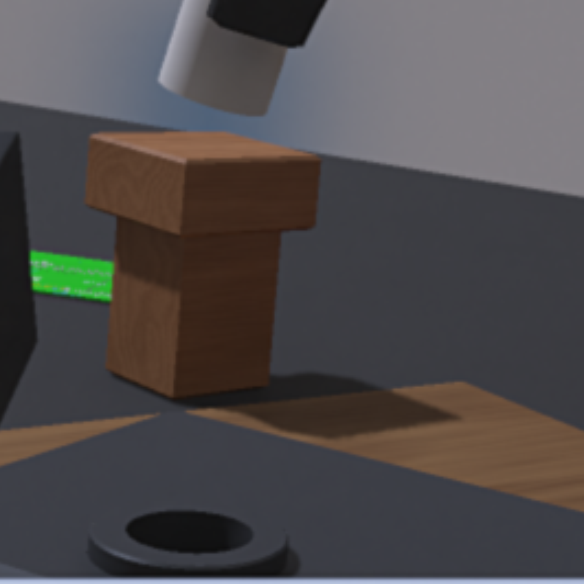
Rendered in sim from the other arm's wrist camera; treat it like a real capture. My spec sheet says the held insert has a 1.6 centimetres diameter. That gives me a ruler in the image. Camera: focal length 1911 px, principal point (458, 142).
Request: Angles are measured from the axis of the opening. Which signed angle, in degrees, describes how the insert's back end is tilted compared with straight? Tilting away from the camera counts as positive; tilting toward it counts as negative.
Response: -5.2°
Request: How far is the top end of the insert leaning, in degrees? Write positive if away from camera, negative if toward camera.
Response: -5.2°
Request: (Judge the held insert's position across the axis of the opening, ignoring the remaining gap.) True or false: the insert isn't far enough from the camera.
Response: False
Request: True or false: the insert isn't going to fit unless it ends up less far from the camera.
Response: True
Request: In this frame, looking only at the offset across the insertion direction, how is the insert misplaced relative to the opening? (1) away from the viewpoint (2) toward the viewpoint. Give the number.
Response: 1
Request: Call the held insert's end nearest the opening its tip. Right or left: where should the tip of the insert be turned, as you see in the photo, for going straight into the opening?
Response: right
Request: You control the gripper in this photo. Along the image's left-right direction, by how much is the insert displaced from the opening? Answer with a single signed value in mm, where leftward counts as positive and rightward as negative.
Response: +2 mm
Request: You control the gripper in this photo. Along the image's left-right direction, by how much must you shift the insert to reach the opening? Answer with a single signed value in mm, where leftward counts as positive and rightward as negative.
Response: -2 mm
